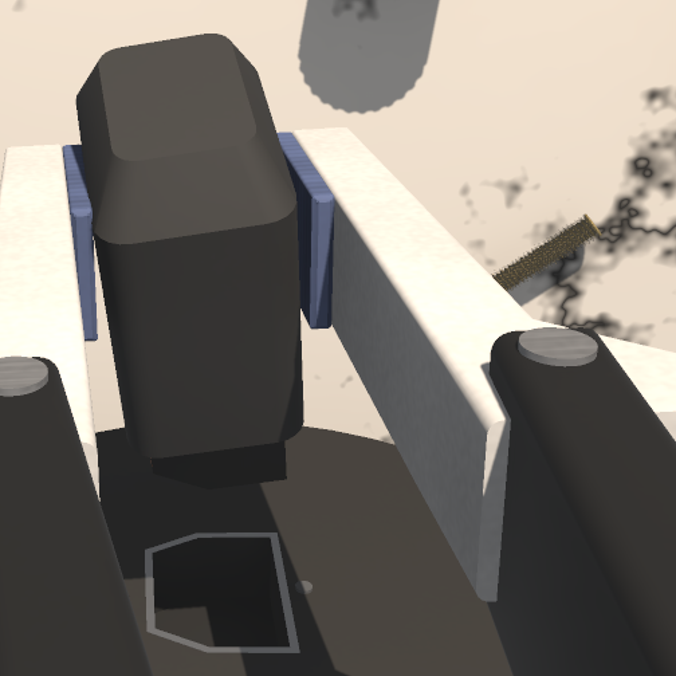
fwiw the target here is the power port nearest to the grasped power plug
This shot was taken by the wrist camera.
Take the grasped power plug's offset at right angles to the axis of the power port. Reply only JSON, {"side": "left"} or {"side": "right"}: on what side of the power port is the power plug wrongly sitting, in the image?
{"side": "left"}
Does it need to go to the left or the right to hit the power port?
right
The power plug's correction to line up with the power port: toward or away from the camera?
Toward
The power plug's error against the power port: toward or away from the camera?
Away
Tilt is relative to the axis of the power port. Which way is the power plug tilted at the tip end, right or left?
Right
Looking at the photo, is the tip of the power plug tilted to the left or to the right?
To the right.
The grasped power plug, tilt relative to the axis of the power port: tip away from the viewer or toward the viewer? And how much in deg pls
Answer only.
Away, 20.8°
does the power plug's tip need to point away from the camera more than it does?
no
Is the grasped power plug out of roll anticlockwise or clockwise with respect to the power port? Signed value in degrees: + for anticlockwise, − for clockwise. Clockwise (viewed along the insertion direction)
+4.3
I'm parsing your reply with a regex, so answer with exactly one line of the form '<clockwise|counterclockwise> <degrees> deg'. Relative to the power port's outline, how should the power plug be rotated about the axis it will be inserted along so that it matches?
clockwise 4.3 deg
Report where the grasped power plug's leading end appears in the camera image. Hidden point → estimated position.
(207, 416)
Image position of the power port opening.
(216, 589)
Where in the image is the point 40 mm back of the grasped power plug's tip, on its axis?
(178, 138)
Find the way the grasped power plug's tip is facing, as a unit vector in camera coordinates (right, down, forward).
[0.17, 0.74, 0.65]
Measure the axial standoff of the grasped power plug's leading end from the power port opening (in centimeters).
2.19 cm
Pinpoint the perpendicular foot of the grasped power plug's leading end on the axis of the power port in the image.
(214, 424)
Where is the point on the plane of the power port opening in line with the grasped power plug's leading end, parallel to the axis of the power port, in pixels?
(209, 579)
